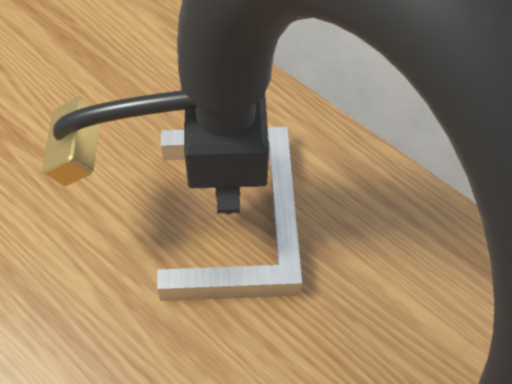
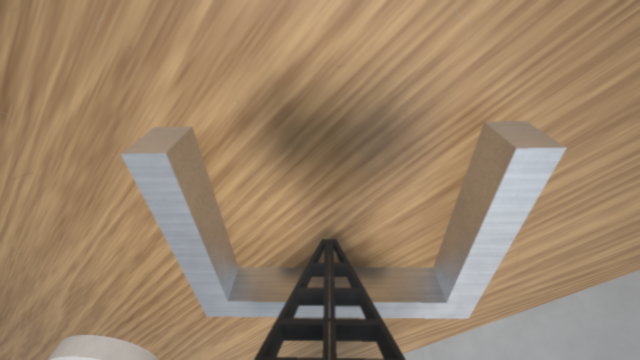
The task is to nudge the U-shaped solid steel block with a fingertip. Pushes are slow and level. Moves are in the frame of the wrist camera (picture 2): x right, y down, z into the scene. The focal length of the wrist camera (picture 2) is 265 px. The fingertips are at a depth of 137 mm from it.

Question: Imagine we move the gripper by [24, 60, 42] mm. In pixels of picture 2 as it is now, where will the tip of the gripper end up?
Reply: [361, 316]

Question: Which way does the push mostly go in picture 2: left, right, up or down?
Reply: down

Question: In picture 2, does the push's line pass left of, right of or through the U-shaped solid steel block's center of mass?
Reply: Through it

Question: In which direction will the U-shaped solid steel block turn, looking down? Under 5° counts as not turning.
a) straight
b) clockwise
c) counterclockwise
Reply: a

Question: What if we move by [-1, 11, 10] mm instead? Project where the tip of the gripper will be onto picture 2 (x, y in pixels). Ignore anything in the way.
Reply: [327, 257]
